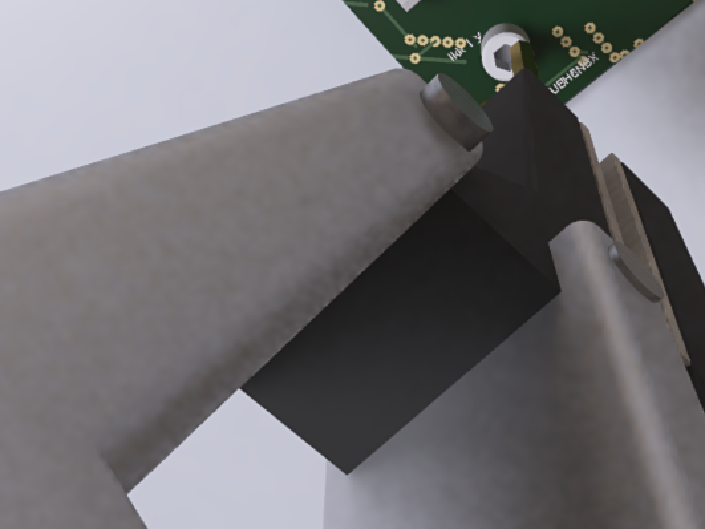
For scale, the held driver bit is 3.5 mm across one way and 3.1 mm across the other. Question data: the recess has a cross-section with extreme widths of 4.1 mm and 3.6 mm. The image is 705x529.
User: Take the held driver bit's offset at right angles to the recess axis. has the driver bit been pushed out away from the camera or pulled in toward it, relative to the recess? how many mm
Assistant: pulled in toward the camera, 1.1 mm

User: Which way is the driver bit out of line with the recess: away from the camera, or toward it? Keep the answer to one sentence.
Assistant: It is out of line toward the camera.

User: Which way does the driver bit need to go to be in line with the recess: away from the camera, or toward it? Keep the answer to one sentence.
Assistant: It needs to go away from the camera.

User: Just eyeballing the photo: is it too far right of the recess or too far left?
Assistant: It's too far right.

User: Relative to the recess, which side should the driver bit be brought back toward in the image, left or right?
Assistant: Left

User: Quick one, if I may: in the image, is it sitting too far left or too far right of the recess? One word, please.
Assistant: right
